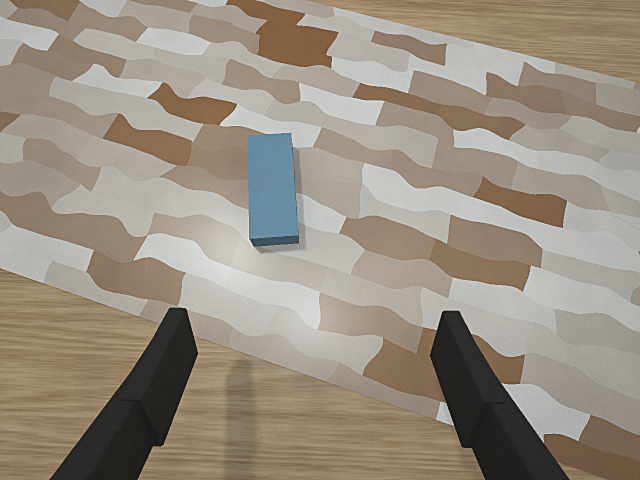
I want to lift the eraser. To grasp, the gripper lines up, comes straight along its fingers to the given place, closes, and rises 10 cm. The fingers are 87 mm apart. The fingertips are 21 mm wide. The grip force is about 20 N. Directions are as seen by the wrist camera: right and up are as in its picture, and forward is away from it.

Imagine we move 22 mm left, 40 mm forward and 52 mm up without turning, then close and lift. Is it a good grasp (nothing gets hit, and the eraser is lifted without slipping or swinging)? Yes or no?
Yes
